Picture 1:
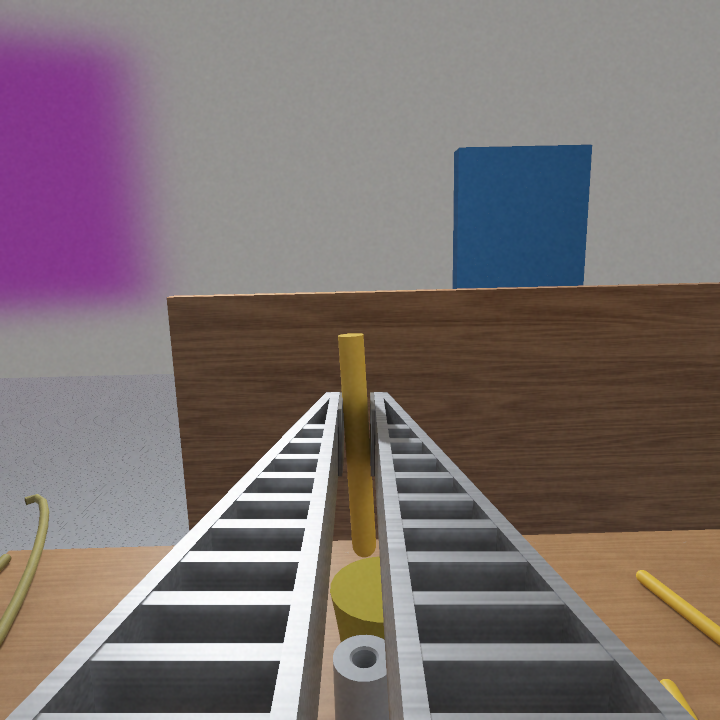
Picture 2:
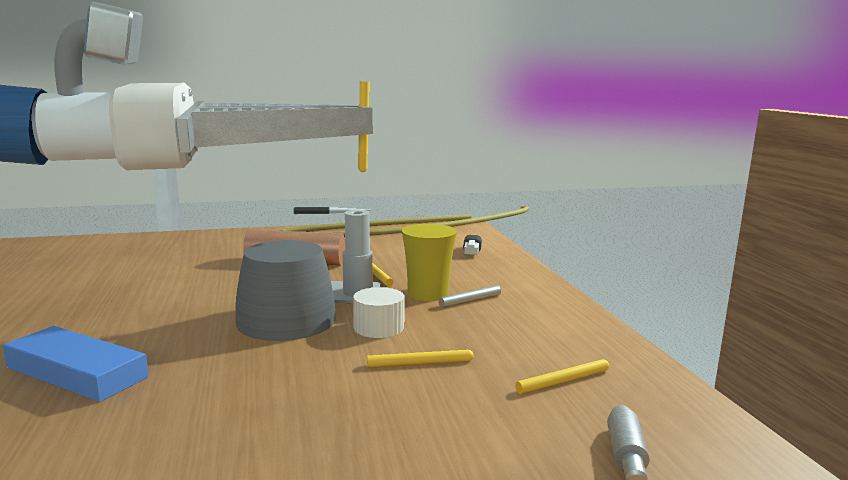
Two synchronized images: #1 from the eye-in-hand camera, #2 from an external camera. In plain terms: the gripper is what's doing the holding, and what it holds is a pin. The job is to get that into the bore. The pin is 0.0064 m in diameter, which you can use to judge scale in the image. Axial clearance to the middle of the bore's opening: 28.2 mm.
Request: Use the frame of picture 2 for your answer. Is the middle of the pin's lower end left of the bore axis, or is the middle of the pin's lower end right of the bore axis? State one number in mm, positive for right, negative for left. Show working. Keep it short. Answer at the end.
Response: Tip at (362, 172), bore at (357, 212)
Gap along the axis ≈ 28.2 mm
Pushed straight in, it lands at (362, 212)
Its miss has a component of 5.8 px right
Scale that way ≈ 1.45 px/mm
Offset = 5.8 / 1.45 = 4.0 mm
Final answer: +4.0

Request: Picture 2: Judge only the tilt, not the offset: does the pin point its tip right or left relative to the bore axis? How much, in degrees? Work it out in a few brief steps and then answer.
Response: Tip at (362, 172)
50 mm back along its center line: (364, 96)
If it were straight, that would be at (361, 96)
The difference has a component of 2.3 px right
At about 1.52 px/mm, that's 2.3 / 1.52 = 1.5 mm
Its rear end leans asin(1.5 / 50) = 2° that way, so its tip points left
Final answer: Left, 2 degrees
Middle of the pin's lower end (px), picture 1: (364, 555)
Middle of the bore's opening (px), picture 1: (364, 656)
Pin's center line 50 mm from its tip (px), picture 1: (353, 373)
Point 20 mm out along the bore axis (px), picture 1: (362, 591)
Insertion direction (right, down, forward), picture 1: [0.02, 0.98, 0.21]
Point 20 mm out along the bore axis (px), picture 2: (356, 184)
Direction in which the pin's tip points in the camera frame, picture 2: [-0.04, 0.97, 0.23]
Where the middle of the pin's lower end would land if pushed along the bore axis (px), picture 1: (367, 646)
